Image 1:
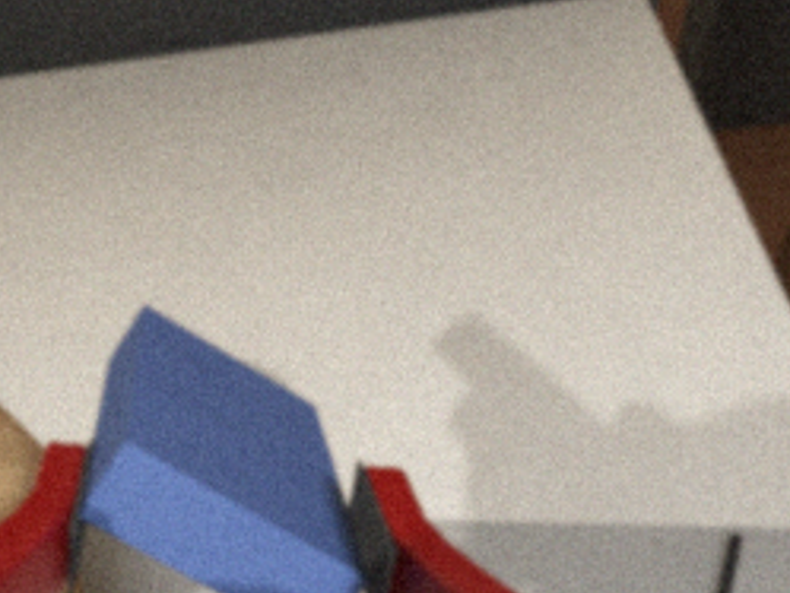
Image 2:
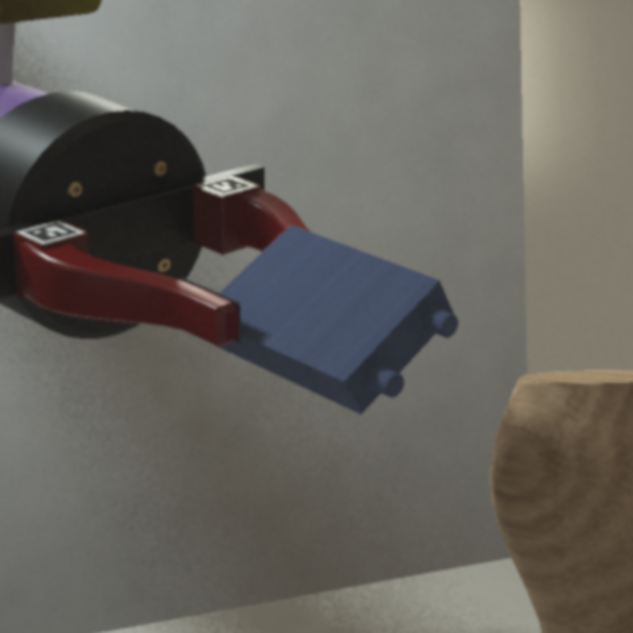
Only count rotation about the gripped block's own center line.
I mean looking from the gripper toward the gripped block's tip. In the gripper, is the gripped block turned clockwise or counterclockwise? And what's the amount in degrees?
clockwise, 27.7°
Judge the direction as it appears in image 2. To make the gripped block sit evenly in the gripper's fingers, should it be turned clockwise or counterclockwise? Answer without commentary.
clockwise
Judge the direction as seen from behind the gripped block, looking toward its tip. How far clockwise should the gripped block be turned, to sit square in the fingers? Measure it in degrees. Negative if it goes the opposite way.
-27.7
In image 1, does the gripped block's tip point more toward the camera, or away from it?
away
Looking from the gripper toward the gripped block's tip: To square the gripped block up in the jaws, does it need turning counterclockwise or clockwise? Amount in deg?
counterclockwise, 27.7°
